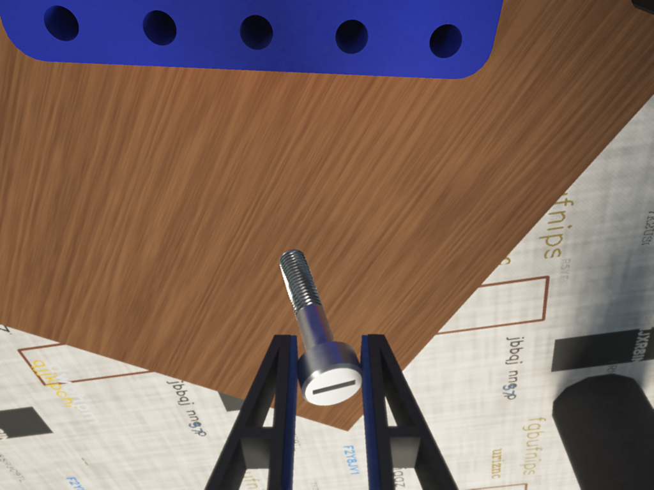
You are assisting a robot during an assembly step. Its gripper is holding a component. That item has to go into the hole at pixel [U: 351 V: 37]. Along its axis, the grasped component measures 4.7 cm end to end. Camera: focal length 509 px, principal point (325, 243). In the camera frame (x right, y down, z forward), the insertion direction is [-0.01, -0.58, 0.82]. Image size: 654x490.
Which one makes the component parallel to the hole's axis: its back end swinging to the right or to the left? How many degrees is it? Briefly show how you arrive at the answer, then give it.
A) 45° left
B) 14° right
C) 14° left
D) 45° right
Tip at (291, 258)
30 mm back along its center line: (316, 332)
If it were straight, that would be at (287, 329)
The difference has a component of 28.5 px to the right
At about 3.91 px/mm, that's 28.5 / 3.91 = 7.3 mm
Its back end leans asin(7.3 / 30) = 14° that way, so its tip points to the left
So: C
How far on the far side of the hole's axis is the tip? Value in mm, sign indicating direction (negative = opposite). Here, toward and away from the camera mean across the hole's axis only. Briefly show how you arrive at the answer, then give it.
Tip at (291, 258), hole at (351, 37)
Gap along the axis ≈ 12.4 mm
Pushed straight in, it lands at (293, 235)
Its miss has a component of 195.1 px further from the camera
Scale that way ≈ 3.21 px/mm
Offset = 195.1 / 3.21 = 60.8 mm
So: 60.8
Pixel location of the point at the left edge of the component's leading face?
(279, 260)
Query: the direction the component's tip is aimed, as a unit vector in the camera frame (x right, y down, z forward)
[-0.26, -0.61, 0.75]
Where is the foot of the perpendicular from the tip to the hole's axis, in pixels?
(354, 50)
